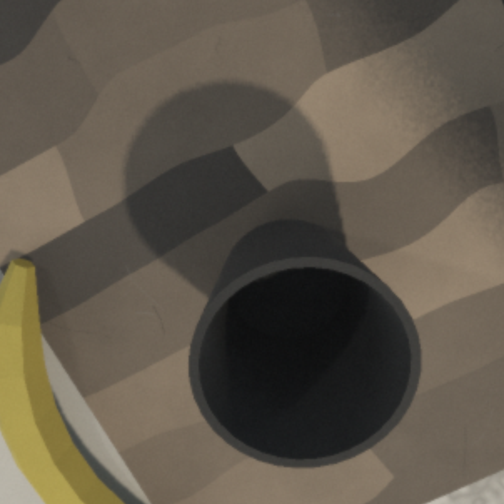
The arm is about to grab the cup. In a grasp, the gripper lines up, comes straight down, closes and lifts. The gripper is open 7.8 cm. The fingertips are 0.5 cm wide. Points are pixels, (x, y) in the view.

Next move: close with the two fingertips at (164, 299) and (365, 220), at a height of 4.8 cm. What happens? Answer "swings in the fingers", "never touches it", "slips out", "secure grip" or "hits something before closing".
slips out
